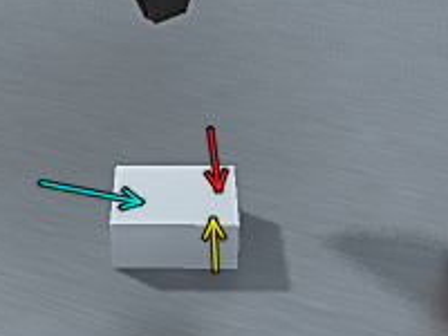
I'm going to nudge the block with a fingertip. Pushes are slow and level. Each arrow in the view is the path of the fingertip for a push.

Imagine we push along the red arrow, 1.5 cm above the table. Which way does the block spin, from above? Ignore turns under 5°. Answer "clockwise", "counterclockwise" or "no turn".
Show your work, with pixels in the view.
The push goes from (210, 128) to (218, 189).
In the view, it goes mostly down.
The center of mass is at (174, 215). Projected to the push's height, it's at (174, 209).
The push's line passes right of the center of mass.
Pushing down, right of the center of mass, turns it clockwise.
Answer: clockwise
